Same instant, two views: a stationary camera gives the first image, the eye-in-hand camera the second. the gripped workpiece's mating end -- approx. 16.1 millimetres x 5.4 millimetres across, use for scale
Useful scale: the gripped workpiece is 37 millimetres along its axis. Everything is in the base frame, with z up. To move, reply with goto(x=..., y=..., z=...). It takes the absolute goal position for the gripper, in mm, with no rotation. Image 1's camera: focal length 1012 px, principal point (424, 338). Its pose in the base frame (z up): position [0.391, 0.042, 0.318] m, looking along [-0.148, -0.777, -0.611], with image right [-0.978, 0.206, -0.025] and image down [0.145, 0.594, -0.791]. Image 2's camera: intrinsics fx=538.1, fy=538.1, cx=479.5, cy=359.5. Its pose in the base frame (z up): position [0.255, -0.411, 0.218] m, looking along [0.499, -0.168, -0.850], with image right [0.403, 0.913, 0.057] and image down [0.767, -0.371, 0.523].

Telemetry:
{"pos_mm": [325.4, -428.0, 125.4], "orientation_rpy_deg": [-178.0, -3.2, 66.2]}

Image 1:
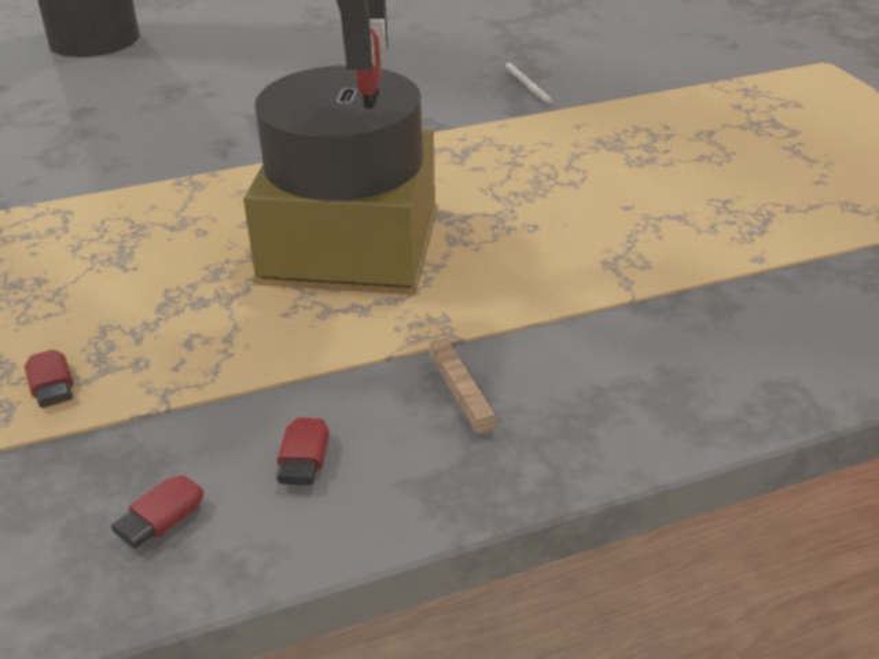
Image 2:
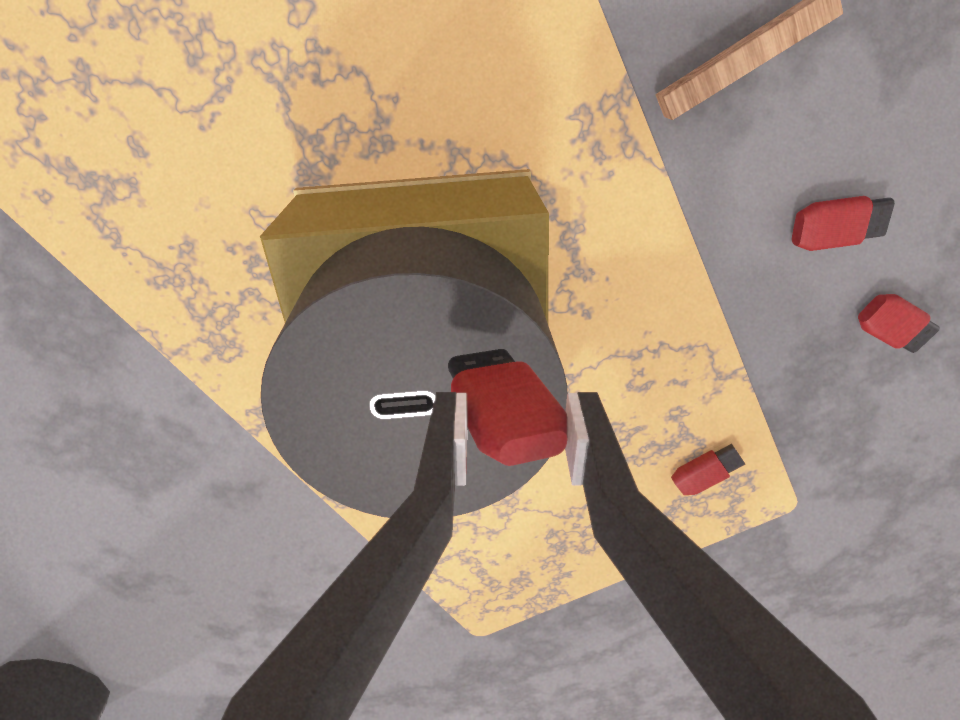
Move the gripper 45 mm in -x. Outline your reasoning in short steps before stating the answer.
Now at [325.4, -428.0, 125.4]
Move by [-45.0, 0.0, 0.0]
x: 325.4 - 45.0 = 280.4
y: -428.0 + 0.0 = -428.0
z: 125.4 + 0.0 = 125.4
So: goto(x=280.4, y=-428.0, z=125.4)
